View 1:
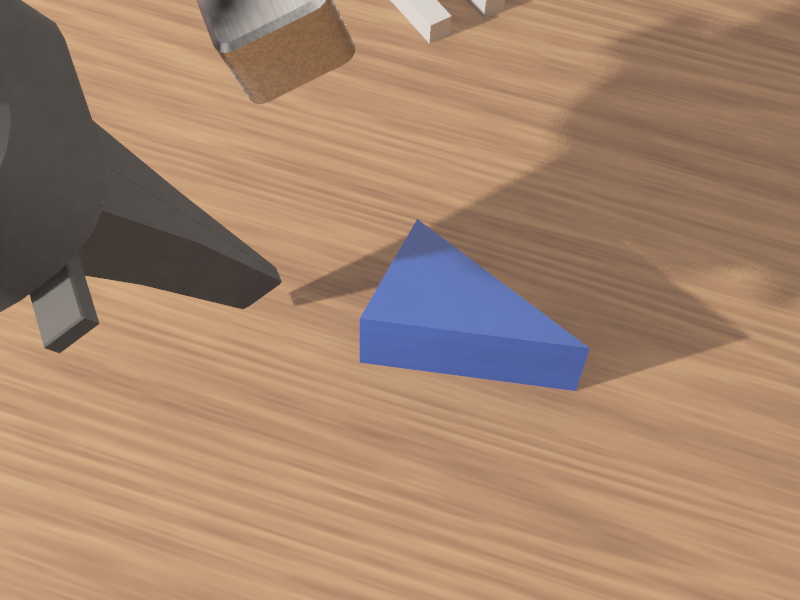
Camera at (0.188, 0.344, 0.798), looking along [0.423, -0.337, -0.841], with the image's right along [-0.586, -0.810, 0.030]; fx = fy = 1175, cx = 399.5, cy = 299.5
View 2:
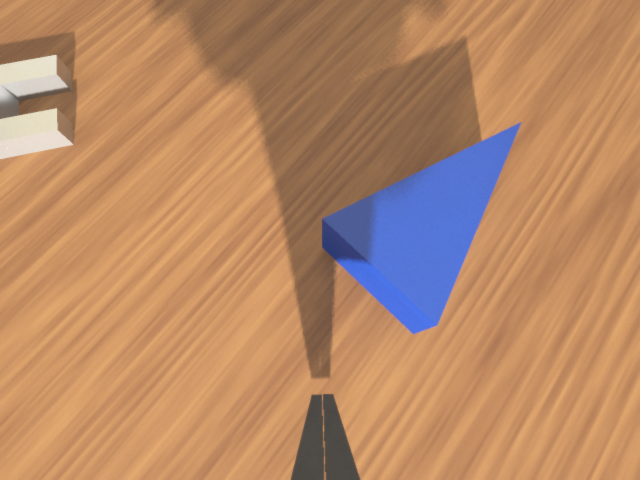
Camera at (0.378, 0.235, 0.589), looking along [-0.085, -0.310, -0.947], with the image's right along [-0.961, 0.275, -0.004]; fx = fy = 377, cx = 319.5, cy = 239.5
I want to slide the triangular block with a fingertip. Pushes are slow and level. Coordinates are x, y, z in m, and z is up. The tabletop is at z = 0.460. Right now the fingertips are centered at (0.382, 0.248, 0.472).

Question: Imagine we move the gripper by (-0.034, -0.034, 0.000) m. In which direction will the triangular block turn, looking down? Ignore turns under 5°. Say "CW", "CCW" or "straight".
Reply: straight

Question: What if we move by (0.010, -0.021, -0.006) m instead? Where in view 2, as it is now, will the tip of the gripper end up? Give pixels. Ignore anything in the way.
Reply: (274, 351)
